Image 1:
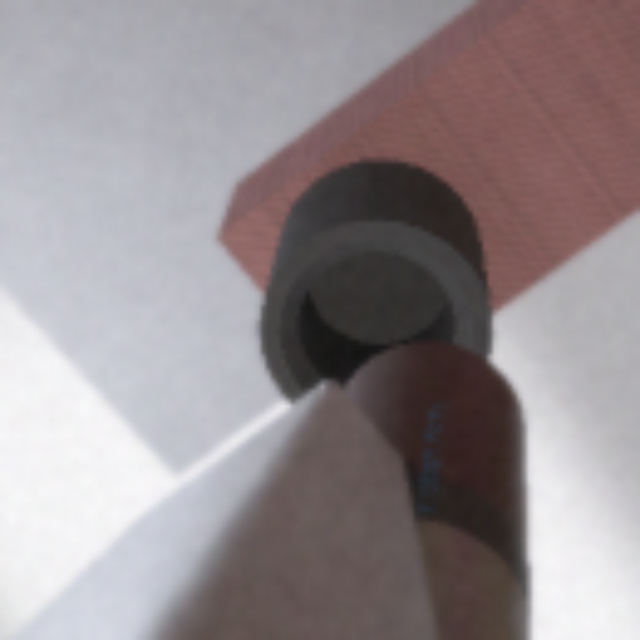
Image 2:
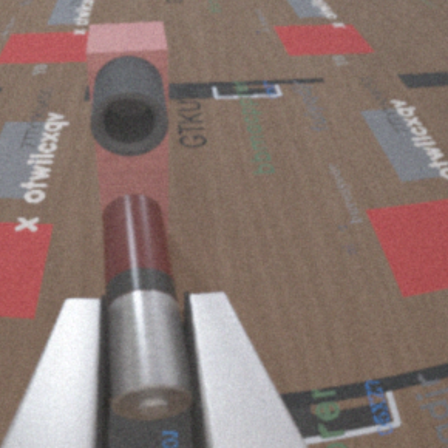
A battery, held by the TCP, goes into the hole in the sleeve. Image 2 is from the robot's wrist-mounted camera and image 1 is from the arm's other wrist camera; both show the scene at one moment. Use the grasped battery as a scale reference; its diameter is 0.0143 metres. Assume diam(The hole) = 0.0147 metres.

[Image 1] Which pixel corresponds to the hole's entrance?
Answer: (376, 332)
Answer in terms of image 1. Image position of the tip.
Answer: (430, 430)
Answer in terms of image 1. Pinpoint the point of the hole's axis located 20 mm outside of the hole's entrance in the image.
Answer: (371, 421)
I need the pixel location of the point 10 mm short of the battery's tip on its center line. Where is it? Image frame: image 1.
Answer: (423, 487)
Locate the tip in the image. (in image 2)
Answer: (132, 215)
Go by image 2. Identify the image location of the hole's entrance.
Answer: (129, 125)
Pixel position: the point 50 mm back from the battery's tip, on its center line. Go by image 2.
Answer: (153, 404)
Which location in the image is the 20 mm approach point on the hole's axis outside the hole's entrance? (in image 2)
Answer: (130, 171)
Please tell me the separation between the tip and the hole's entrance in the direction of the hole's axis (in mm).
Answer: 29.7 mm
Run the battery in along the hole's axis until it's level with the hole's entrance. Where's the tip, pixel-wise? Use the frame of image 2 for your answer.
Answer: (130, 142)
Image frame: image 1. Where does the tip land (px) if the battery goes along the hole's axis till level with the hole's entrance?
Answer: (425, 295)
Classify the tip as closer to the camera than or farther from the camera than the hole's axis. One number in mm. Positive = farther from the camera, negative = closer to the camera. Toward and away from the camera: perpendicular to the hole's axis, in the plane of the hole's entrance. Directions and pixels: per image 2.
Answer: +5.8
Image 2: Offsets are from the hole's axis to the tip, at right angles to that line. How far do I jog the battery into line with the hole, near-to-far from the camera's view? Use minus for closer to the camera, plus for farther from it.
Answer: -5.8 mm
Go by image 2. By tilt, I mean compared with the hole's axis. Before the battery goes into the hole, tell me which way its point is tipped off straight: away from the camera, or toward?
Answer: Away
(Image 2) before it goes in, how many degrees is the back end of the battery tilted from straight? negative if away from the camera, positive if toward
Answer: +2°
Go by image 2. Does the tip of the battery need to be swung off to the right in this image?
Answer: Yes.
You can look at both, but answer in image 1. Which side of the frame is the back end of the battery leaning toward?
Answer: Left
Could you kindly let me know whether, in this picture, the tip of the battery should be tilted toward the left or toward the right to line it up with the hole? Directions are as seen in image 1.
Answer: The tip should be tilted toward the left.
